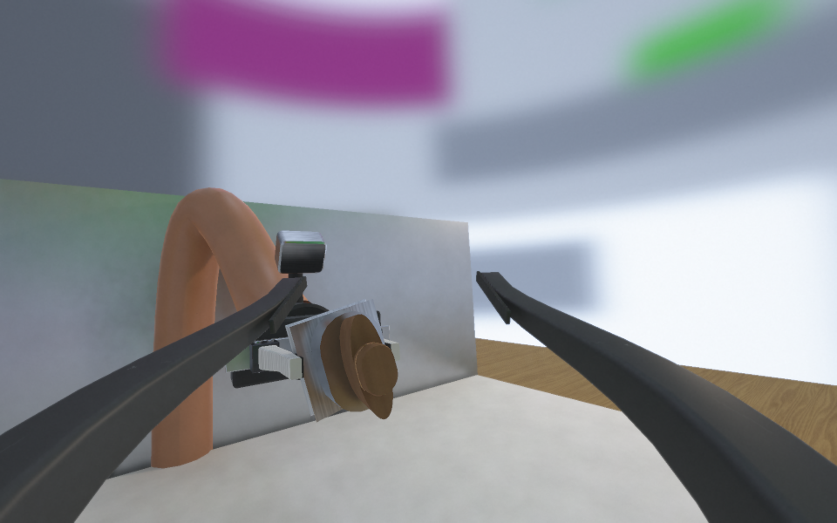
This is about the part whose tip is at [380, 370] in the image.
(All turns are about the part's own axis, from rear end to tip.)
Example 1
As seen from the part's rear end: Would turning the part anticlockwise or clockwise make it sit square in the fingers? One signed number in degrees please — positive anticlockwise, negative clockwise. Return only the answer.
13.5
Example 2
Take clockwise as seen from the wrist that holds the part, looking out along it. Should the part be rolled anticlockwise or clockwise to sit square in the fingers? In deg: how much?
anticlockwise, 13.5 degrees
